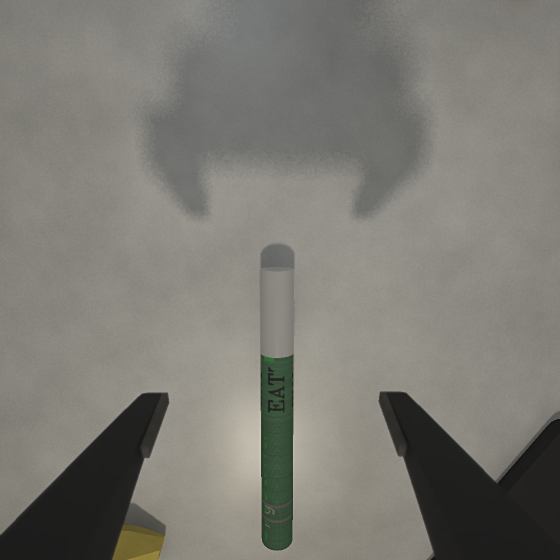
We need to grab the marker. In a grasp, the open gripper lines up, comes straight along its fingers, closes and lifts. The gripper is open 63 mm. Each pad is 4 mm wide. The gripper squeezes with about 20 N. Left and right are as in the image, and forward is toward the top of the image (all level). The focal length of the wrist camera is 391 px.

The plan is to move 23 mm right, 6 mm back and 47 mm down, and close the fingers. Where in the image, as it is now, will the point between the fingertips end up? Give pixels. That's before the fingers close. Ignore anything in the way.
(327, 359)

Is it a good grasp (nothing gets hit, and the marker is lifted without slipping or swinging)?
No

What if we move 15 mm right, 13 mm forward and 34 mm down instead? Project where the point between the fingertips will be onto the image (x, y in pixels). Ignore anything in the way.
(313, 323)

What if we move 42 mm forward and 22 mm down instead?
(274, 249)

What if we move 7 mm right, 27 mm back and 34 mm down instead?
(293, 421)
